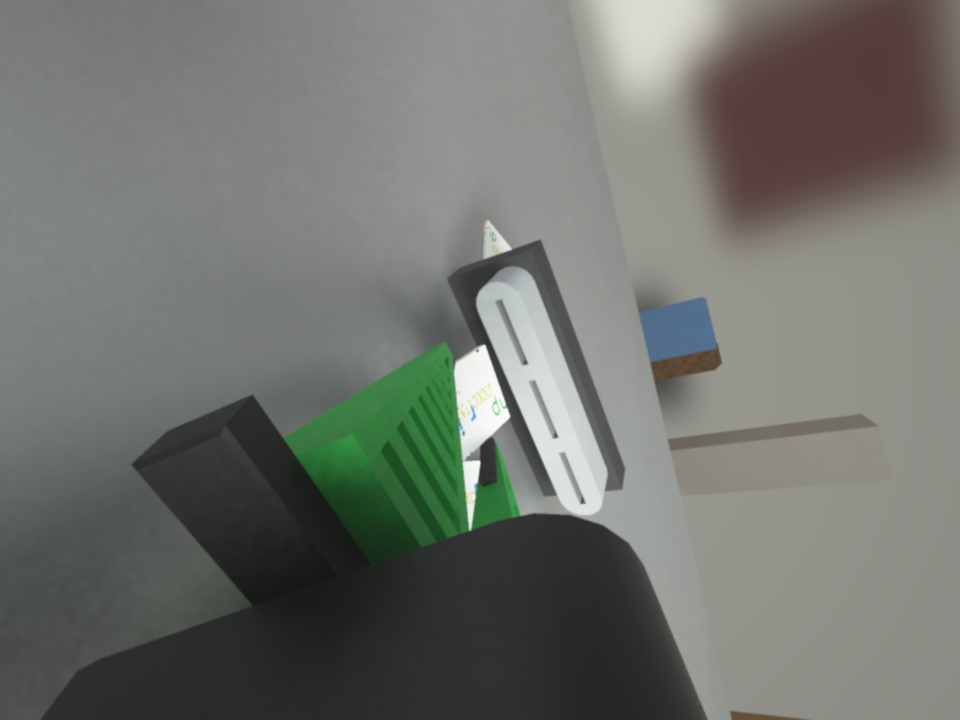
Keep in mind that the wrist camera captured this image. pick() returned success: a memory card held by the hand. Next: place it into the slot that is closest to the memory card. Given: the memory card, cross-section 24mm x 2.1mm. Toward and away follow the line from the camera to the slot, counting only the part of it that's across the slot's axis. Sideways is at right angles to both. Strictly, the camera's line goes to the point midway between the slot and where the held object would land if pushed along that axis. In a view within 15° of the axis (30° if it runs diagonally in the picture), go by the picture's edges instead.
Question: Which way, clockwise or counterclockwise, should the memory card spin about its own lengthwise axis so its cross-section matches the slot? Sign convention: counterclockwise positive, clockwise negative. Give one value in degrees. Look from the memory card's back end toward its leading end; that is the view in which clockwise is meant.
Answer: 0

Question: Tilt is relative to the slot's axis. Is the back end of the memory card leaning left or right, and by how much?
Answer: Left, 12°

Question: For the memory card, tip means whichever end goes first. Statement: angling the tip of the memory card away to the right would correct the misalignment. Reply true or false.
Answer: false

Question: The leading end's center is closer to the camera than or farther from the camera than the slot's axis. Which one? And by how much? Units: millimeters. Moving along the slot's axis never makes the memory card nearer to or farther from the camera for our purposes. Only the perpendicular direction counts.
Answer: 6.6 mm farther

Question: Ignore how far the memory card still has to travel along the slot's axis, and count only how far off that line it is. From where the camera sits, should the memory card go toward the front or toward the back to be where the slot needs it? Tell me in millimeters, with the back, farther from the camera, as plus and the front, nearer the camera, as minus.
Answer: -6.6 mm
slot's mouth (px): (512, 333)
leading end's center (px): (495, 381)
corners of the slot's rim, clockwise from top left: (494, 301), (501, 299), (528, 364), (521, 365)
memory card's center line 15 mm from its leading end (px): (469, 401)
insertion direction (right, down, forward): [0.34, -0.46, 0.82]
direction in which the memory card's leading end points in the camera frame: [0.50, -0.35, 0.79]
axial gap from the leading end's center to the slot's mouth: 19.0 mm
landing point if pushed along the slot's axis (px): (512, 353)
